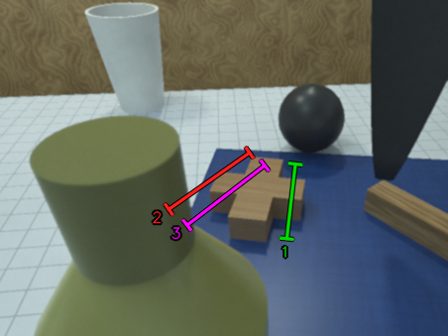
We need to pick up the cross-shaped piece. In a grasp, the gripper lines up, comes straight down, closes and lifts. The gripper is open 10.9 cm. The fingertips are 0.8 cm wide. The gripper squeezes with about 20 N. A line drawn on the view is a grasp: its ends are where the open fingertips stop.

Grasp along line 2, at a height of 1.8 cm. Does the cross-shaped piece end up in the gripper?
No
